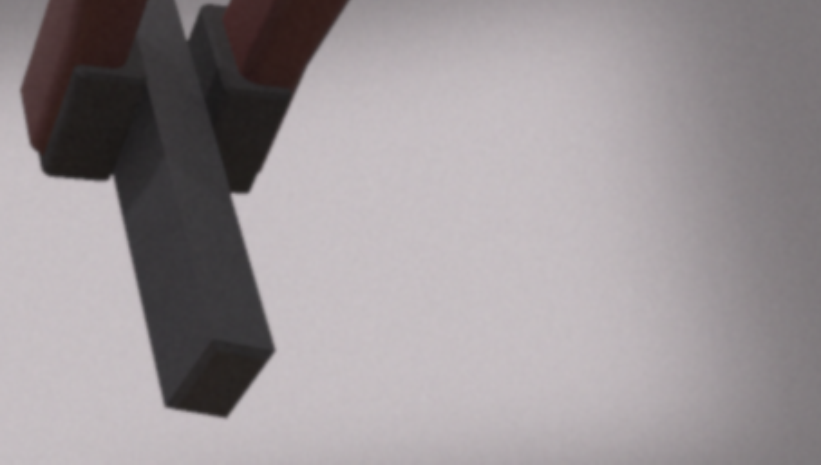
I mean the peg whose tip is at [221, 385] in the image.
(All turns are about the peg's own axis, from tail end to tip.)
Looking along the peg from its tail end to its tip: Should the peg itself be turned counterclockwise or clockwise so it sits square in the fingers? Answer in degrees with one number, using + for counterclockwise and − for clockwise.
-10

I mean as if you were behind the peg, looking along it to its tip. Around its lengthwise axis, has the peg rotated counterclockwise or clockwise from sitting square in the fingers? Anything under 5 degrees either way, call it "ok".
counterclockwise

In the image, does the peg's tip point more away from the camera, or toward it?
toward
